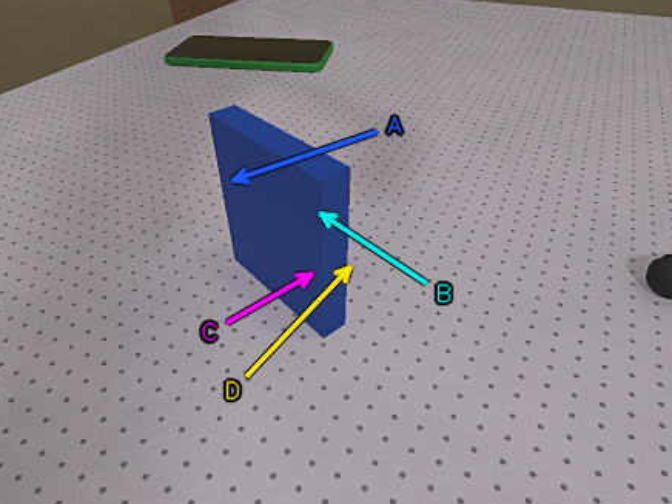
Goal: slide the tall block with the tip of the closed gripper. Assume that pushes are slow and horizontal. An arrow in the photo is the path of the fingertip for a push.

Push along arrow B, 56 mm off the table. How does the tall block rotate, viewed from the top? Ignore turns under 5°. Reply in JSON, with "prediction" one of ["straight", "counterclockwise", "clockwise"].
{"prediction": "straight"}
